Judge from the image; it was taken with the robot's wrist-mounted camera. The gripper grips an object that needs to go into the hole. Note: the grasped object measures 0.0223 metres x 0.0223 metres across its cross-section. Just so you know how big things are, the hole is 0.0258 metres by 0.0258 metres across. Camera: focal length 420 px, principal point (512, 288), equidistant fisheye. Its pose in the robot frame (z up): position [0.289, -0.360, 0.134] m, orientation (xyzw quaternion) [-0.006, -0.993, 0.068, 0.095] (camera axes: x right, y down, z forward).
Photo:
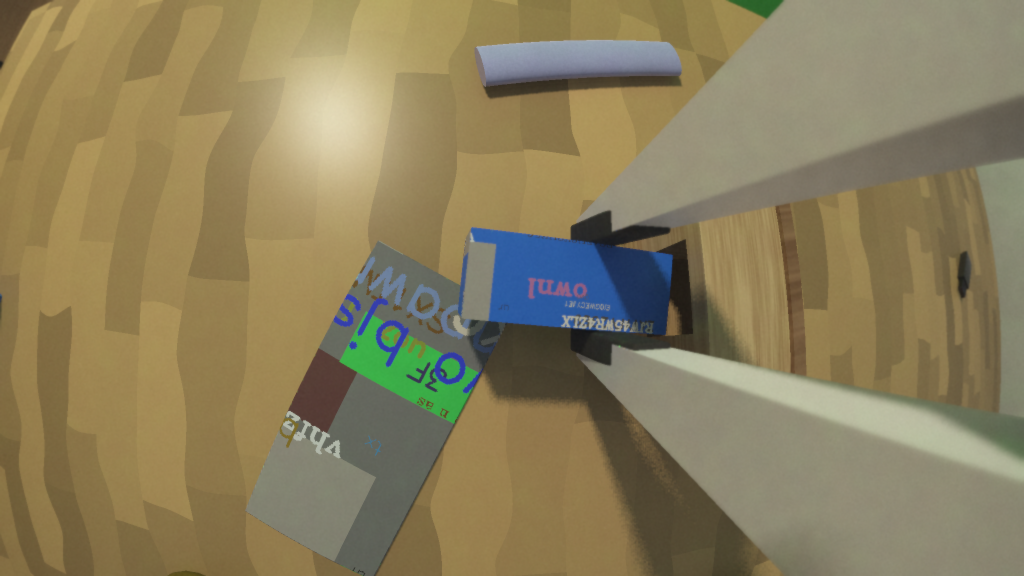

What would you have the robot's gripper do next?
Swing the object's tail end 6° toward the bottom of the picture, pivoting on its leading end. Twist it 8° anticlockwise, as seen from its tail end. Move the object 4.3 mm toward the viewer. Then push it straight in.
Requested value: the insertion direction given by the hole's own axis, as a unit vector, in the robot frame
[-1.00, 0.00, 0.00]
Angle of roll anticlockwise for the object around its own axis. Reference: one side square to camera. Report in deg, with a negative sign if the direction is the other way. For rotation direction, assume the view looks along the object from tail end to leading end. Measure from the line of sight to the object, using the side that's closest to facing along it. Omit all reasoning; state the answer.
+2
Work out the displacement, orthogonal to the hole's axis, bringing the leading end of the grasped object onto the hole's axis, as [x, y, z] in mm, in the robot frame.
[0.0, -0.2, 4.4]
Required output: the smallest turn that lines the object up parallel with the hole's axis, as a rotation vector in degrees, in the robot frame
[0, 0, 6]
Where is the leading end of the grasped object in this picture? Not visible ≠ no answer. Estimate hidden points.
(651, 294)
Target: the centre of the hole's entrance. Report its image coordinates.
(665, 291)
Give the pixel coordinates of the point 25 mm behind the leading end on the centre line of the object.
(573, 285)
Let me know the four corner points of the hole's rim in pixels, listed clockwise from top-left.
(642, 257), (685, 238), (693, 333), (646, 337)
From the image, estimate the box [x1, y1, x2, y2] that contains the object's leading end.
[631, 255, 673, 335]
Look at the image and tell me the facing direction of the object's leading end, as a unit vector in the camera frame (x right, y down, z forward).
[0.98, 0.10, 0.17]
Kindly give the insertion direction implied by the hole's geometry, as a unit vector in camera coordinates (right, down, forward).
[0.98, 0.00, 0.19]
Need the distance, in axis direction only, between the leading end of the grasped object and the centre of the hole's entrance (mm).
2.5
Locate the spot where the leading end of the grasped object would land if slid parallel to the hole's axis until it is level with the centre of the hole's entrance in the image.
(658, 294)
